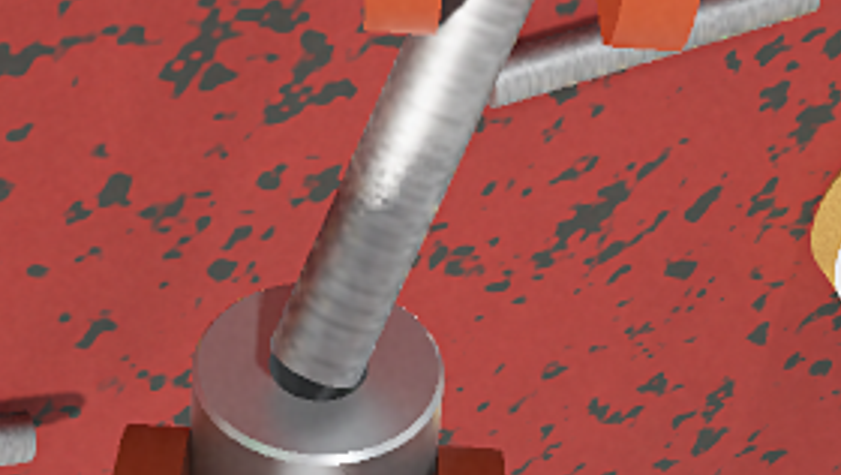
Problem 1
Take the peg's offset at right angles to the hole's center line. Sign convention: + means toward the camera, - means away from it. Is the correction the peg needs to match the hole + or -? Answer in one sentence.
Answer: The correction is -.

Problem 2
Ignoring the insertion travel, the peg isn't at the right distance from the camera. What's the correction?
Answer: Move it farther from the camera.

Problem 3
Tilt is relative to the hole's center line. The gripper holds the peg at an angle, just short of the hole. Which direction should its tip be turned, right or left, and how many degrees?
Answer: Right, 20 degrees

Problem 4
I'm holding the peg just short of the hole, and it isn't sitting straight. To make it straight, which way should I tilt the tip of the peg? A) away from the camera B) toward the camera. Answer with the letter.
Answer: A

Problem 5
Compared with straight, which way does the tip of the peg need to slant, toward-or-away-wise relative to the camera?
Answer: Away from the camera
